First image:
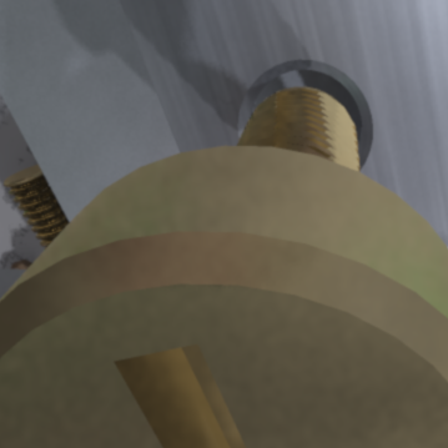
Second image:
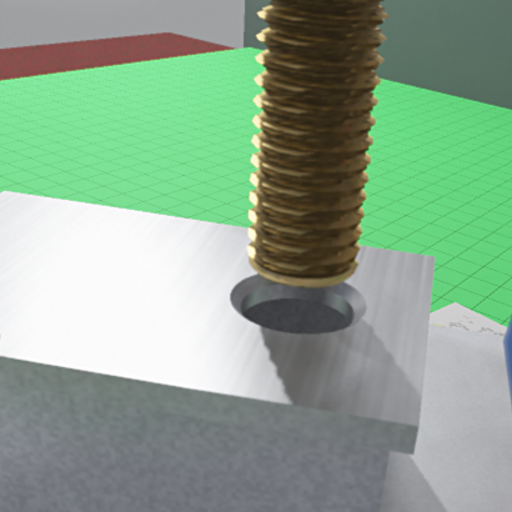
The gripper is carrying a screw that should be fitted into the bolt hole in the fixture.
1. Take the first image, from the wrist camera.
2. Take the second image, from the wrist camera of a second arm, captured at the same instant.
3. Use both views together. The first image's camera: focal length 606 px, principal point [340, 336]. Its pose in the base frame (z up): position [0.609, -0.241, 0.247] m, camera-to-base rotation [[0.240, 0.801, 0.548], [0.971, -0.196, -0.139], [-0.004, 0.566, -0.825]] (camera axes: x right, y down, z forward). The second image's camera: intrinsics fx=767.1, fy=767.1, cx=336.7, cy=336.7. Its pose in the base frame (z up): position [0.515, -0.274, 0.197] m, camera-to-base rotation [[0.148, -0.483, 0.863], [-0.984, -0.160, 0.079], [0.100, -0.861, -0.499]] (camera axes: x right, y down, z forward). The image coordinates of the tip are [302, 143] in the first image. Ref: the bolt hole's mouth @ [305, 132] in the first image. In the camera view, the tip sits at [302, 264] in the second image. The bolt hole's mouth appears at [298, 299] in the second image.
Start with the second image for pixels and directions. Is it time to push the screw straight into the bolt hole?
Yes. It's lined up and straight, so slide it straight in.
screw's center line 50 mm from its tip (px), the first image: [275, 284]
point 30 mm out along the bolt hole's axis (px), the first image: [295, 192]
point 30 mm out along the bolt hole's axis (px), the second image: [312, 137]
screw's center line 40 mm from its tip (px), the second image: [322, 26]
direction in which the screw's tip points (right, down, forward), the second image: [-0.10, 0.86, 0.50]
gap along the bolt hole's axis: 7.1 mm
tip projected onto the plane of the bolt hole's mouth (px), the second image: [299, 300]
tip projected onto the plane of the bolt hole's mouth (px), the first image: [304, 131]

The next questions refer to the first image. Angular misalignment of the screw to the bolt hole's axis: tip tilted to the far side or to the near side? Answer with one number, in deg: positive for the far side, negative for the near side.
0
